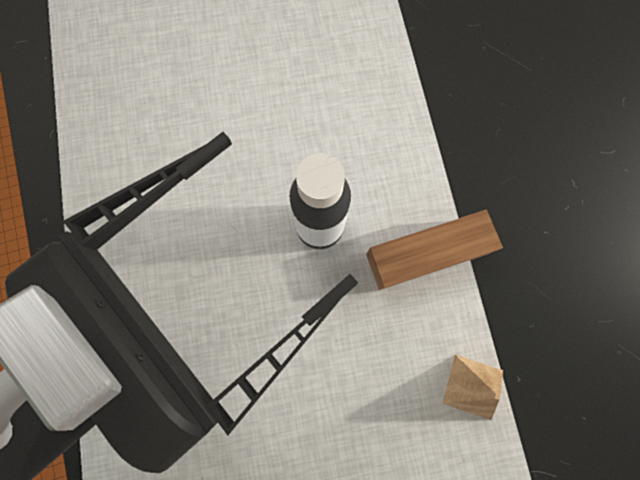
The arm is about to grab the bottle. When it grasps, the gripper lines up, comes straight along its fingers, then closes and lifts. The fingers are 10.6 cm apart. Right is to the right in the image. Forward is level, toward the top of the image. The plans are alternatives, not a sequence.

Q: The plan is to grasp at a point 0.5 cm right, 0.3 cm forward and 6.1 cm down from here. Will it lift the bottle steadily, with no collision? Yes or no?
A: No

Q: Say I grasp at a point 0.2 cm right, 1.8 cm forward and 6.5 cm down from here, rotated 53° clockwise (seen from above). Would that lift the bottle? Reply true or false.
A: false

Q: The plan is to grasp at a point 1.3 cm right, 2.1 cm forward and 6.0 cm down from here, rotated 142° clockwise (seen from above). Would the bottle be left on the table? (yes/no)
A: no

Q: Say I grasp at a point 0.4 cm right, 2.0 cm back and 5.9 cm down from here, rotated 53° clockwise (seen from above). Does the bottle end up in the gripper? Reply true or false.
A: false

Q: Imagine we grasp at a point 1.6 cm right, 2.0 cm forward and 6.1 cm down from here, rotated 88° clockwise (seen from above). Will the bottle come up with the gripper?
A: Yes.

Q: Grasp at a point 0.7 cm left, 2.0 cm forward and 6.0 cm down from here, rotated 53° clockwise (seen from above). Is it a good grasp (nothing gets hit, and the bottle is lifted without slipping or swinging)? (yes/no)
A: no

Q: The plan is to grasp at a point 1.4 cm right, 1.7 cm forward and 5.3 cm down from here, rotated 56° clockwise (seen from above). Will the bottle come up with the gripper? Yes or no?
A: Yes

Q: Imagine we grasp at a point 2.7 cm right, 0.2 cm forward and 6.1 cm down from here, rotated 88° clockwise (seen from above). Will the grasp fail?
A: No

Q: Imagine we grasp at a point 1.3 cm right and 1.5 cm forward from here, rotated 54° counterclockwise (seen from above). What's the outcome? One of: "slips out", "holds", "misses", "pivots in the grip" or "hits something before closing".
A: holds

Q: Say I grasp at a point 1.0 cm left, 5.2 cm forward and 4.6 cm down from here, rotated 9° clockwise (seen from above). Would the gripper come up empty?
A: Yes.

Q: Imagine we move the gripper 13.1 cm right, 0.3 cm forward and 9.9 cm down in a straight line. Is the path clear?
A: No.

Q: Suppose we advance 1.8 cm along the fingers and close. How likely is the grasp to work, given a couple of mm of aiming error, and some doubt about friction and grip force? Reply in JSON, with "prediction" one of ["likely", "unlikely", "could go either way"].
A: {"prediction": "could go either way"}
